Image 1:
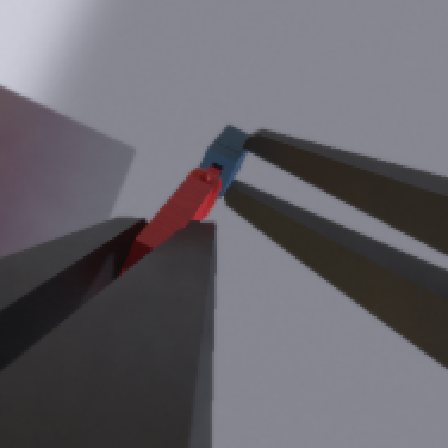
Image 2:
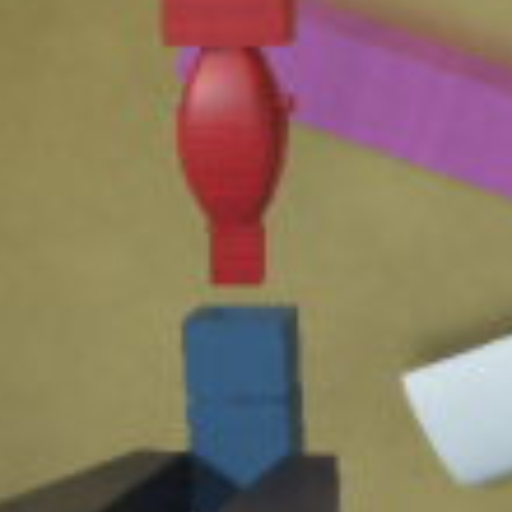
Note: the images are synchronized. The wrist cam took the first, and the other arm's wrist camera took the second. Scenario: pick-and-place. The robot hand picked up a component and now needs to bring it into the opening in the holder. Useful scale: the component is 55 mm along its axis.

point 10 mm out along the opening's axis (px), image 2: (234, 192)
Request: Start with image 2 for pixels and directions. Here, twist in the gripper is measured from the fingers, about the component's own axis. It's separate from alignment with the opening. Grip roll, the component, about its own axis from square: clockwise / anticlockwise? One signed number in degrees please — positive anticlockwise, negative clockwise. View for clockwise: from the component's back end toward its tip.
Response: -24
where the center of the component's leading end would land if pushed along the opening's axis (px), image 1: (213, 173)
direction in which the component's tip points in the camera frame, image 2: [0.00, 0.98, 0.18]
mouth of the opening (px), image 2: (240, 314)
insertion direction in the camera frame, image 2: [0.00, 0.98, 0.18]
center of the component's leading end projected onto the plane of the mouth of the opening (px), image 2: (240, 314)
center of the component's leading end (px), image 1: (211, 177)
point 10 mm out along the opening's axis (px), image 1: (203, 187)
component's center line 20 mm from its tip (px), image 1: (189, 206)
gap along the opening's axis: 0.26 cm
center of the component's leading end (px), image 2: (238, 282)
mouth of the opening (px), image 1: (213, 173)
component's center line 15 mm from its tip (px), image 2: (231, 97)
